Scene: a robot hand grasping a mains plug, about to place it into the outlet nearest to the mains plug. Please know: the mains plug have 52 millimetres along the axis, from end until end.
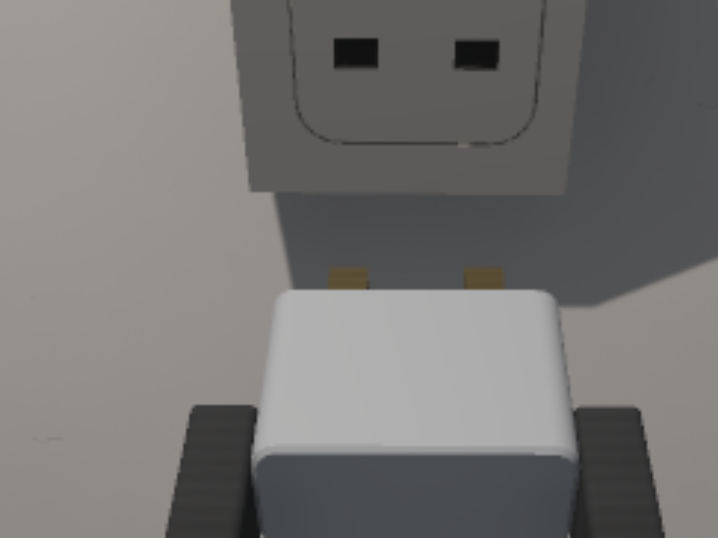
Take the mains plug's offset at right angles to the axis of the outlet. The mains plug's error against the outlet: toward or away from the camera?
Away
